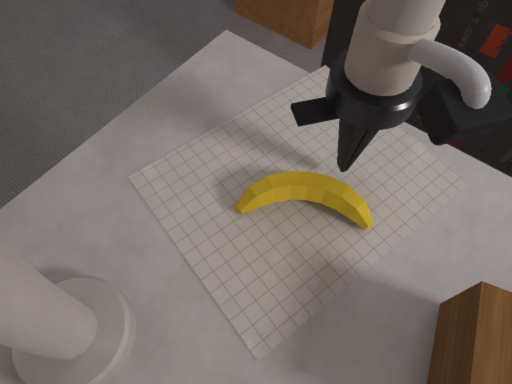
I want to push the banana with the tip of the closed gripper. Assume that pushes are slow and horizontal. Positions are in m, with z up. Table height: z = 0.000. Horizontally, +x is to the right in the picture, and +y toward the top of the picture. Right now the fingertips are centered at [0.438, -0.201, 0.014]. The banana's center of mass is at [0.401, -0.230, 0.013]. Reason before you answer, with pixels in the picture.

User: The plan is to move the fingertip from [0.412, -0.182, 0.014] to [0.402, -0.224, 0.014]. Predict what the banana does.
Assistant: Center of mass: [306, 192]
Path: [314, 152] to [306, 186]
Looking along the push, its line passes 0.001 m right of the center of mass.
That leaves almost no lever to turn it.
Answer: It slides along with almost no turn.
